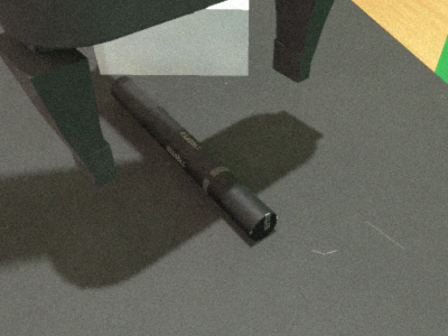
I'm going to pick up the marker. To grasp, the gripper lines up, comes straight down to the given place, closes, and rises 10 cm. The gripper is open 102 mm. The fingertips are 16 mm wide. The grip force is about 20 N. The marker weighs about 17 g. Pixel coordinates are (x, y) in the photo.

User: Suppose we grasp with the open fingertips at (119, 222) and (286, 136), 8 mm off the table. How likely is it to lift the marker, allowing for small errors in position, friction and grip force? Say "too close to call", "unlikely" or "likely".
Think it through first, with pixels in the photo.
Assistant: Way in: clear.
The fingers overlap it by 8 mm from their tips.
Width at the pads: 15 mm
Once gripped, the pads press on it about 5° from head-on.
Weight: about 17 g
Center of mass: (182, 146), 27 mm horizontally from the middle of where it's gripped
The pads can hold that.
Answer: likely
